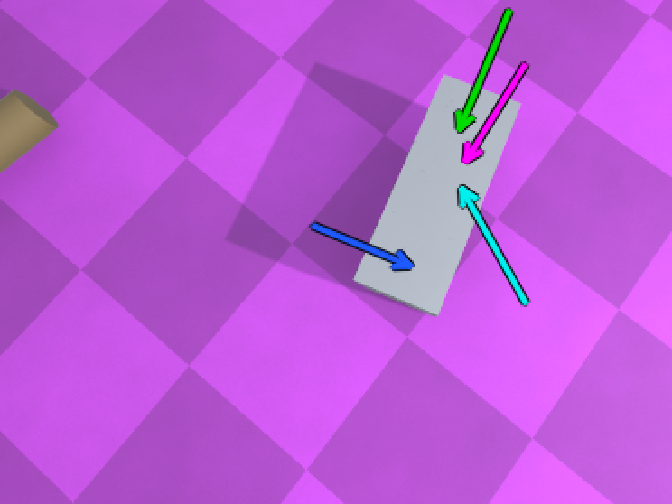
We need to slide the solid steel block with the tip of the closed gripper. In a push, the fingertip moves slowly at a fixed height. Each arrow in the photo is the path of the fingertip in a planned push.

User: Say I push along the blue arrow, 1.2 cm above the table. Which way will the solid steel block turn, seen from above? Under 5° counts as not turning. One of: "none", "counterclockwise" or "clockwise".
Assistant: counterclockwise

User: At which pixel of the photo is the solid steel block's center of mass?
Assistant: (439, 201)

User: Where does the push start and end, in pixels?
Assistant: From (313, 226) to (409, 265)
